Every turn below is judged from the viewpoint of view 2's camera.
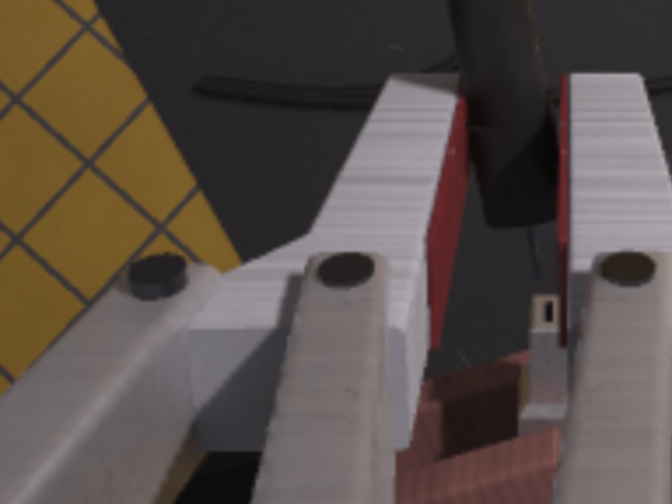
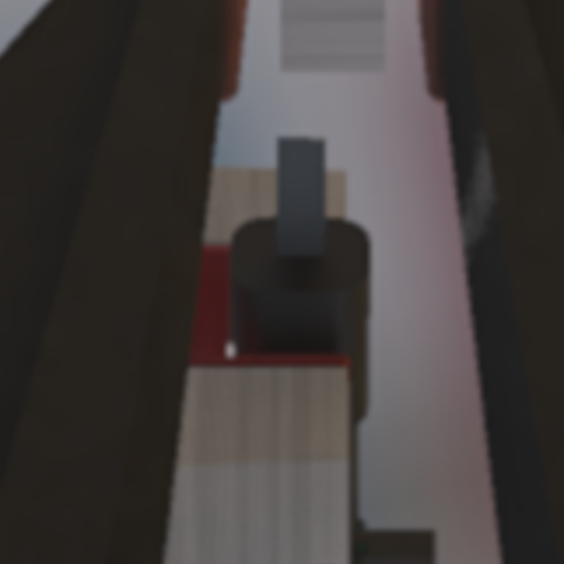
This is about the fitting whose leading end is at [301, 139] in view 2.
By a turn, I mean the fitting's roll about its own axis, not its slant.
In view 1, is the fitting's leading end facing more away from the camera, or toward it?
away
